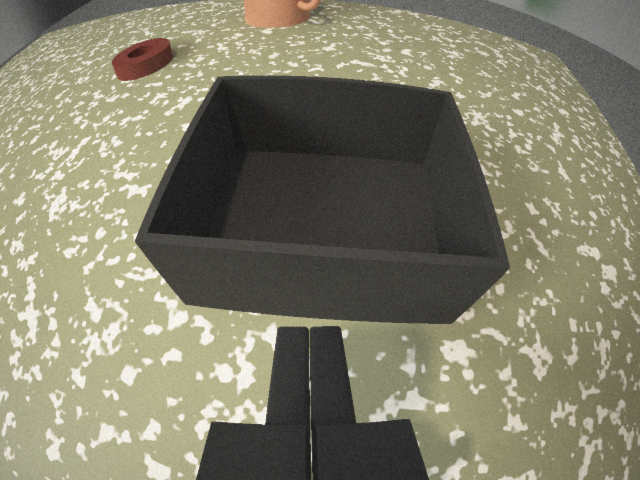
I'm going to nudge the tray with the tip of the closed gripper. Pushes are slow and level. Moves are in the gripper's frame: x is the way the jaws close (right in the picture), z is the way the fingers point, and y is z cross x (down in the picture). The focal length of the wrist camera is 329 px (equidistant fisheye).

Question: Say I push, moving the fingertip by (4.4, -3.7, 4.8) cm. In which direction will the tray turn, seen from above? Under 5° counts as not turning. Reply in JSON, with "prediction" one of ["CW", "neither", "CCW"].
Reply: {"prediction": "CCW"}
